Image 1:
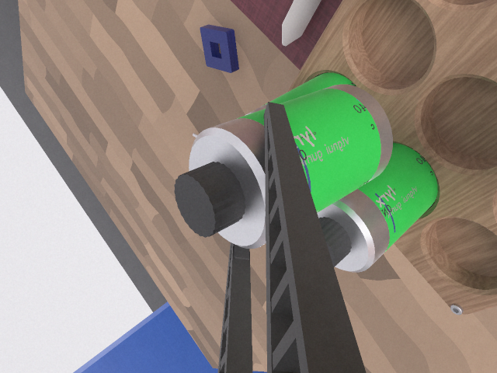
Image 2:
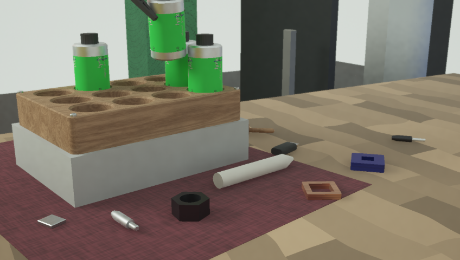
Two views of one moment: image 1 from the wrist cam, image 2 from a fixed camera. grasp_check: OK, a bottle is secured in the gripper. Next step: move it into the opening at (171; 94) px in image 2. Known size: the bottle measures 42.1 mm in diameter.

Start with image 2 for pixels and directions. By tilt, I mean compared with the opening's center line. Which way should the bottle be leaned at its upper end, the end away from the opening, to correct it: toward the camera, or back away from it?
Back away from it

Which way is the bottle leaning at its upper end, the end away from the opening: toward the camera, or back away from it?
Toward the camera

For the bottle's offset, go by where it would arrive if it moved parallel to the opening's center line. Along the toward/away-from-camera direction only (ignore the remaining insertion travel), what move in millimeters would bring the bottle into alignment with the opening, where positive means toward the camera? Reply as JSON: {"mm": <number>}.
{"mm": 25.2}

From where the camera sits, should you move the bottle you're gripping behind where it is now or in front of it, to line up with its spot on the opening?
In front

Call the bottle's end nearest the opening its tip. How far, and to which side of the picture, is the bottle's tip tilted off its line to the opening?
1.9° to the right

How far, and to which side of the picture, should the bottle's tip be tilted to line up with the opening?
1.9° to the left

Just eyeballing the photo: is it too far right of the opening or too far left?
It's too far left.

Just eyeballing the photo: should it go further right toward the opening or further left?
It should go further right.
